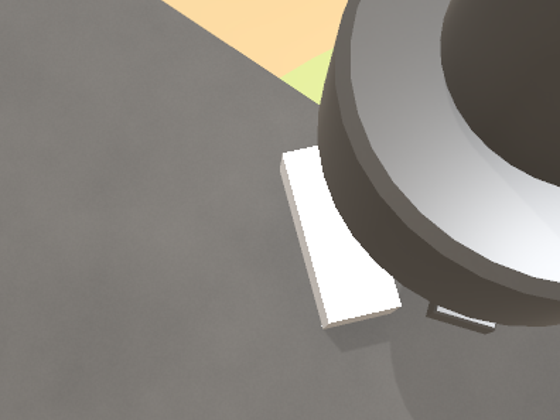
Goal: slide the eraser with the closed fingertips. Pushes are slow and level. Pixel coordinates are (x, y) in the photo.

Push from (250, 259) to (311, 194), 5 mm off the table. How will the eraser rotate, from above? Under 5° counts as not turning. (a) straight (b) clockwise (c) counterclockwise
b
